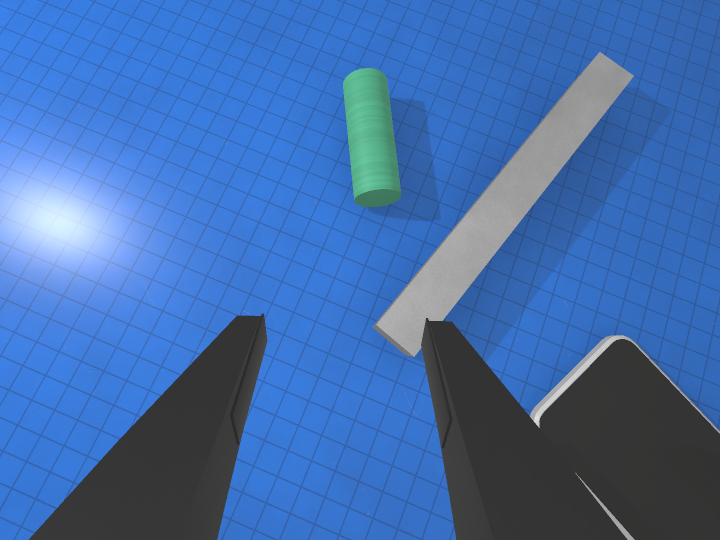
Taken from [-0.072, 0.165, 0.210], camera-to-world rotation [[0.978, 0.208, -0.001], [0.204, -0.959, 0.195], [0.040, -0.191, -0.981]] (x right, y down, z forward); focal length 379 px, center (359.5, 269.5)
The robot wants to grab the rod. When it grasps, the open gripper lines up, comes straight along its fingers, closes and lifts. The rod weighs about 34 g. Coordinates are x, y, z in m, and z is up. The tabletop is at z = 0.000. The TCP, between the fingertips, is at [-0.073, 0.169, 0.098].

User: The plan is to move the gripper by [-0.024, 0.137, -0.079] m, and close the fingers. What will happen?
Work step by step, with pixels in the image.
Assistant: Open fingertips: [314, 84] and [395, 88]
Their height above the table: 0.019 m
Way in: clear.
The fingers overlap it by 0.015 m from their tips.
Width at the pads: 0.026 m
Once gripped, the pads press on it about 20° from head-on.
Weight: about 34 g
Center of mass: [371, 139]
The pads can hold that.
Answer: It's held firmly, and lifts cleanly.
